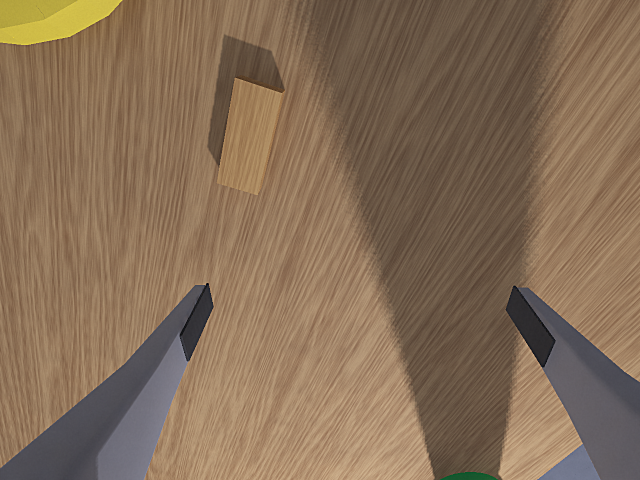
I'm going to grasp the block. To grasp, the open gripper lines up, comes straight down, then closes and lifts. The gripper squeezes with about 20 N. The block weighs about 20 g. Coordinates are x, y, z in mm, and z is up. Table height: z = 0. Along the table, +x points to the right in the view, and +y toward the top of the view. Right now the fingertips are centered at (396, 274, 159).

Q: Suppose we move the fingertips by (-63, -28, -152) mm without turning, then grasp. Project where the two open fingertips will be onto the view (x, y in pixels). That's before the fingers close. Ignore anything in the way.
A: (194, 191) and (317, 191)

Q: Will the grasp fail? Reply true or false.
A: true
